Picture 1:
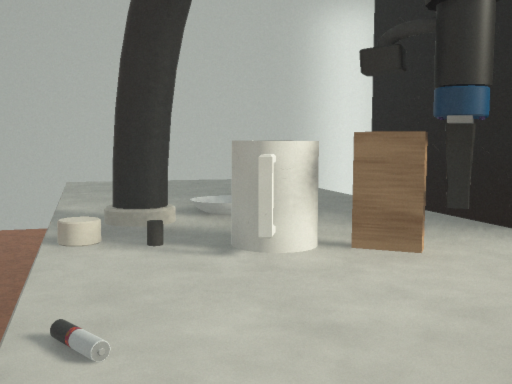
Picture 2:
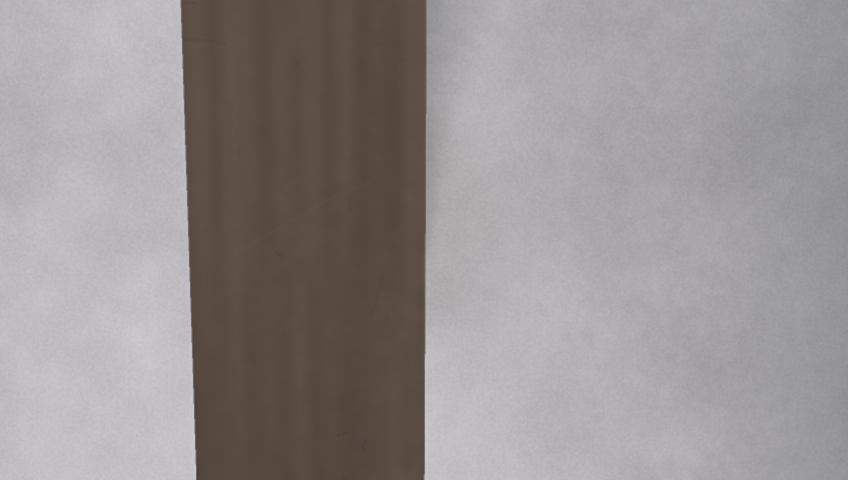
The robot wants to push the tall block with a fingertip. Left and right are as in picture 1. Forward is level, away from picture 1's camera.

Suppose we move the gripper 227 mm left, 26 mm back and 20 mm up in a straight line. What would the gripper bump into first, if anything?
The tall block
